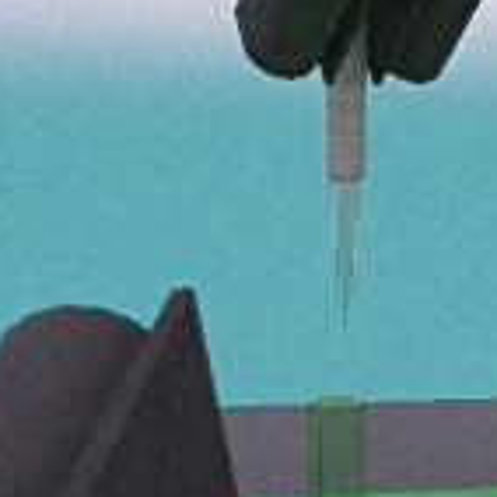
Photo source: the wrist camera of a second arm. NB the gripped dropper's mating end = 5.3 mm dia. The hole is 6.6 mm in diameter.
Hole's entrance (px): (338, 400)
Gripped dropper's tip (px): (344, 325)
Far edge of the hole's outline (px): (338, 396)
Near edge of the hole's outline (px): (337, 404)
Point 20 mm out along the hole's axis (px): (337, 283)
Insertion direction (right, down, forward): [-0.03, 0.98, 0.18]
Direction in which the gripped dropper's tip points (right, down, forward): [-0.05, 0.97, 0.24]
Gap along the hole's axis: 13.4 mm
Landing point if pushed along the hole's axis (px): (344, 404)
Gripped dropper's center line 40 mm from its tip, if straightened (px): (344, 79)
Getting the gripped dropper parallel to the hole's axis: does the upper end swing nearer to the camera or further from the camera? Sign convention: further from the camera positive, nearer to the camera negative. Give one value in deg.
4
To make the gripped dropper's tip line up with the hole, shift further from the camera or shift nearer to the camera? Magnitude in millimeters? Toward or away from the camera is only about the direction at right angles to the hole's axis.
Hard to tell from this view: somewhere between 1.0 mm nearer and 13.0 mm further. A closer look or another angle would help.
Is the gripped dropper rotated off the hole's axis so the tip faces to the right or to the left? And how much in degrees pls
0°
